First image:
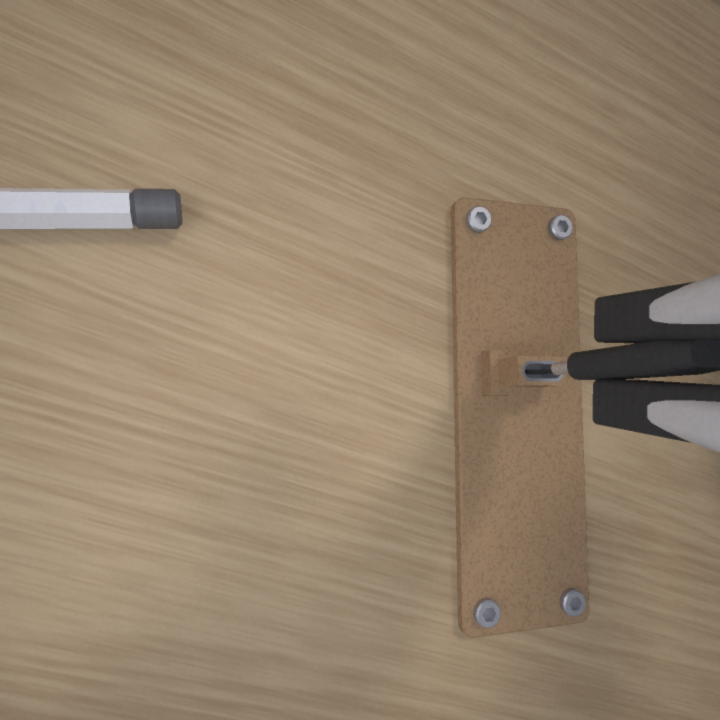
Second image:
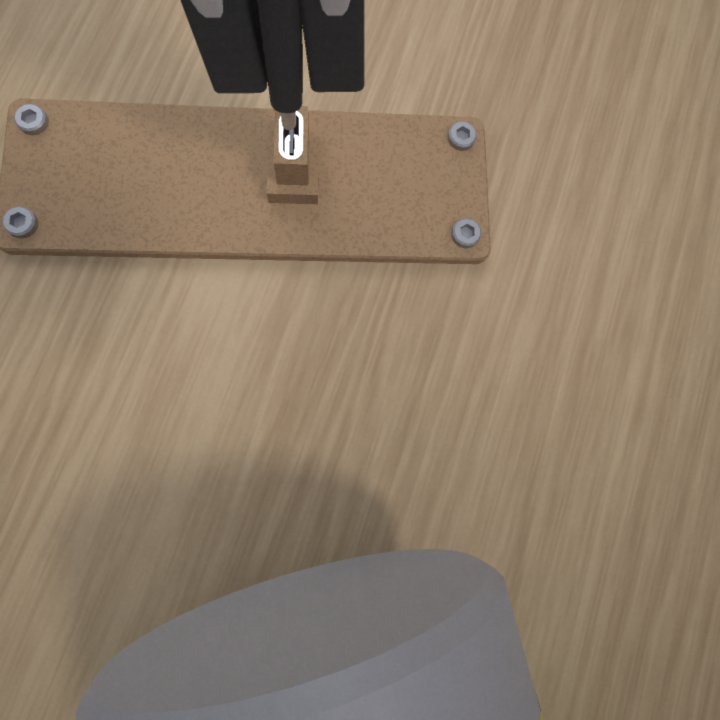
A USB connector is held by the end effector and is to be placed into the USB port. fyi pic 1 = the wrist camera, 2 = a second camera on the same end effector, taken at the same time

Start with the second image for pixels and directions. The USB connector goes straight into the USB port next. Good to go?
Yes. It's lined up and straight, so push it straight in.
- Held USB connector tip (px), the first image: (568, 368)
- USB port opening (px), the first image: (543, 371)
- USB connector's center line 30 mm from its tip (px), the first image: (700, 355)
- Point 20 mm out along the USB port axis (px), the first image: (610, 364)
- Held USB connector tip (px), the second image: (288, 109)
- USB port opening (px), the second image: (291, 134)
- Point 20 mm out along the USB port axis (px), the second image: (284, 58)
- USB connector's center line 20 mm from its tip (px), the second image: (282, 18)
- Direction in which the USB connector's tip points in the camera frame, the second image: [-0.08, 0.17, 0.98]
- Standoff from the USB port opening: 8.0 mm
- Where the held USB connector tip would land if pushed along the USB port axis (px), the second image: (291, 135)
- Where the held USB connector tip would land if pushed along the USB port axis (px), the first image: (544, 371)
